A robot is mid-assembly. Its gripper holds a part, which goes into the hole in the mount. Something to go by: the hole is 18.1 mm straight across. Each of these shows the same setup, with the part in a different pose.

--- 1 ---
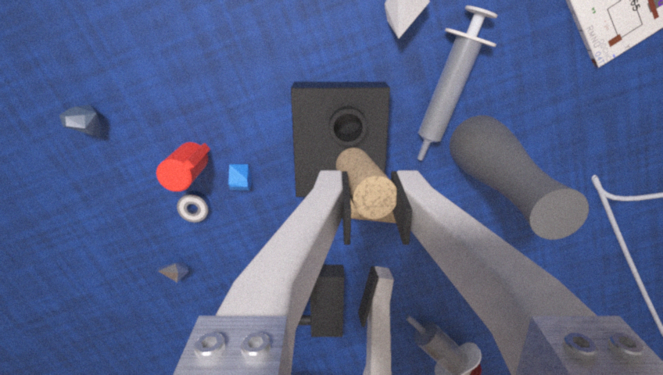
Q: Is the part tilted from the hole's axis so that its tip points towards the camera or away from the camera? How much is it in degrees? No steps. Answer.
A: away, 6°
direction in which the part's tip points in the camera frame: [-0.11, -0.30, 0.95]
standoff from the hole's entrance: 57.3 mm

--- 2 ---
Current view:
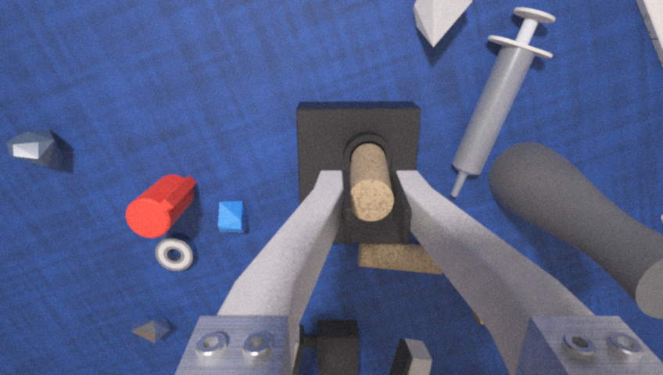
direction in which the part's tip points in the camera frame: [0.07, -0.36, 0.93]
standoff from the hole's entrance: 2.3 mm

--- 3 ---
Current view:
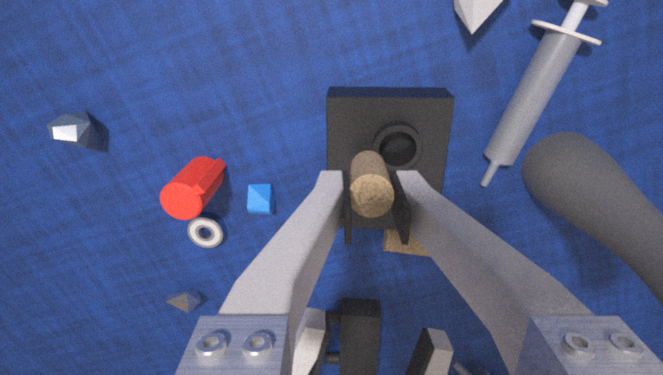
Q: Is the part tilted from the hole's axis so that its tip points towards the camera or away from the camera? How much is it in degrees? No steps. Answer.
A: away, 11°
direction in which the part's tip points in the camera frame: [0.07, -0.26, 0.96]
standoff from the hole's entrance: 3.3 mm

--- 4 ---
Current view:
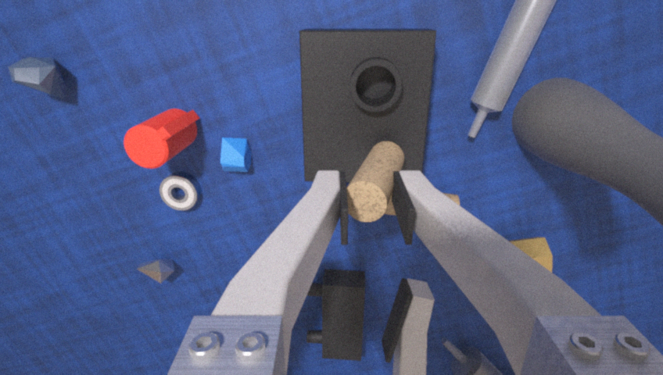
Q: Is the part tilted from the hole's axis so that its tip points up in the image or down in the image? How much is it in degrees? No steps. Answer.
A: 0°
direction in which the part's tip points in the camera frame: [0.29, -0.39, 0.87]
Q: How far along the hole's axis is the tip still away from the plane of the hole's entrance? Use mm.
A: Can't tell exactly when looking along the axis: about 0 to 11 mm. A look from the side would settle it.

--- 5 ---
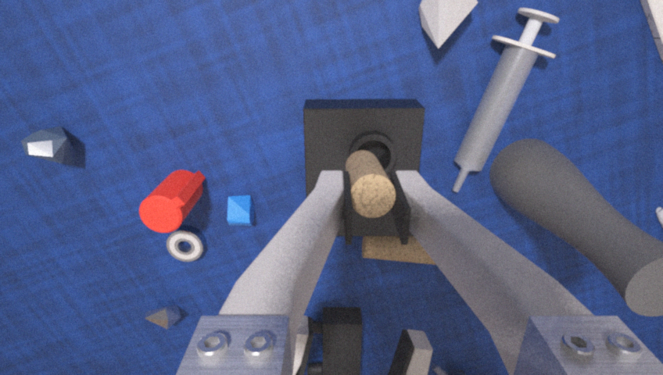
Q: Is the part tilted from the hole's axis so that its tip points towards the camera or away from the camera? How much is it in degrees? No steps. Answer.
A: away, 9°
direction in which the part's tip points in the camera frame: [0.00, -0.26, 0.96]
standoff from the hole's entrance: 8.2 mm

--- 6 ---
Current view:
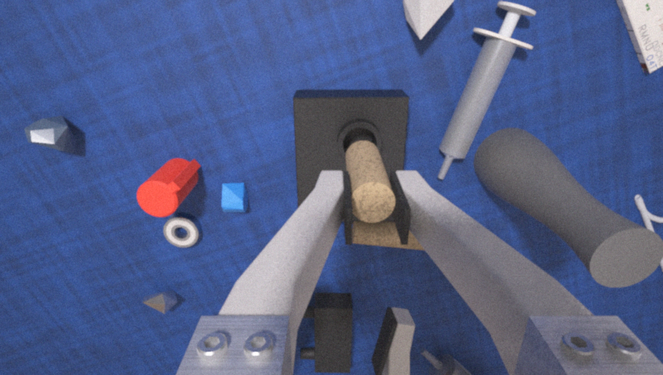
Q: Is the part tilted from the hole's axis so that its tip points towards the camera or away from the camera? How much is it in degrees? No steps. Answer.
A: 0°
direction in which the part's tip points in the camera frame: [0.00, -0.41, 0.91]
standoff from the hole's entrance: 19.8 mm

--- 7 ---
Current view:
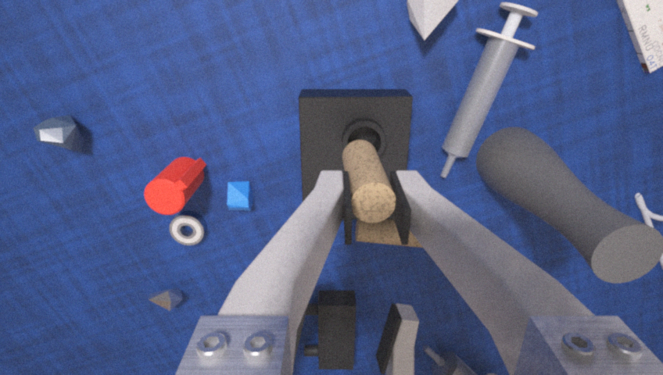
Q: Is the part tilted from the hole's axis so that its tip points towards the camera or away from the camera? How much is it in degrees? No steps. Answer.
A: towards, 1°
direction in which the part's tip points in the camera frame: [-0.04, -0.42, 0.91]
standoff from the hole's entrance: 23.1 mm
